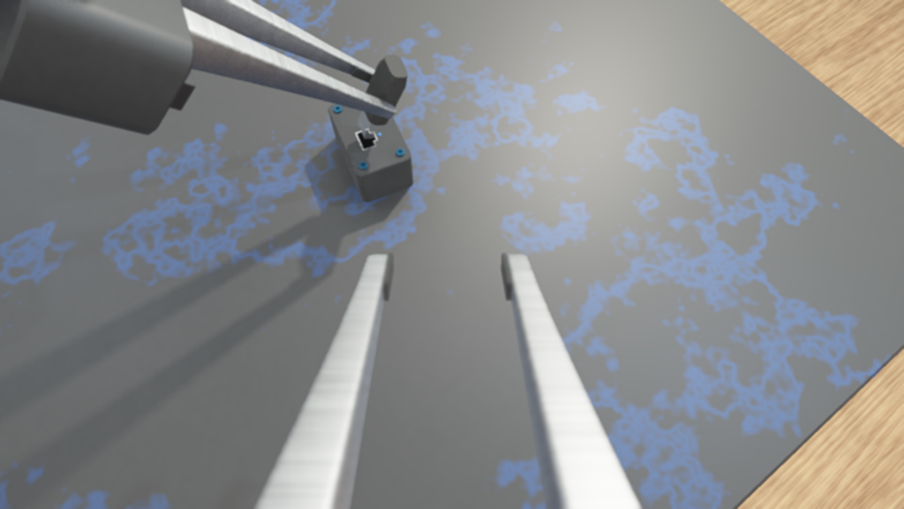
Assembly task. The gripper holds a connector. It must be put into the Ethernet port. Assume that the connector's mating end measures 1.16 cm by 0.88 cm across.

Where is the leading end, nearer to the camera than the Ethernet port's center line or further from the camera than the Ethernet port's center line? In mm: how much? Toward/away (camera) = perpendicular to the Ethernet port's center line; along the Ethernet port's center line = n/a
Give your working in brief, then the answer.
Leading end at (366, 129), Ethernet port at (365, 139)
Gap along the axis ≈ 8.4 mm
Pushed straight in, it lands at (368, 138)
Its miss has a component of 0.1 px further from the camera
Scale that way ≈ 1.46 px/mm
Offset = 0.1 / 1.46 = 0.1 mm
Answer: Further, 0.1 mm

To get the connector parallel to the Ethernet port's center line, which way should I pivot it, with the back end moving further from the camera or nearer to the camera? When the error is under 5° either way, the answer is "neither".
neither

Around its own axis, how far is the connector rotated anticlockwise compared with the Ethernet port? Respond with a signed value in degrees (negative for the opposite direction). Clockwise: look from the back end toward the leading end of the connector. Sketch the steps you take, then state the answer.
Across its leading end, its midline runs from (359, 130) to (373, 129)
Matched to the Ethernet port, that would run from (359, 130) to (373, 129)
So it's rolled about 0°
Answer: 0

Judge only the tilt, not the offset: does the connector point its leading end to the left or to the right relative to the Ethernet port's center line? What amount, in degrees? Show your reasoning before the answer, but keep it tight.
Leading end at (366, 129)
50 mm back along its center line: (396, 66)
If it were straight, that would be at (353, 66)
The difference has a component of 42.0 px to the right
At about 2.07 px/mm, that's 42.0 / 2.07 = 20.3 mm
Its back end leans asin(20.3 / 50) = 24° that way, so its leading end points to the left
Answer: Left, 24°
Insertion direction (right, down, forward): [-0.02, 0.41, 0.91]
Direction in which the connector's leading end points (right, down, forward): [-0.41, 0.45, 0.79]
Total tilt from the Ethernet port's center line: 24°
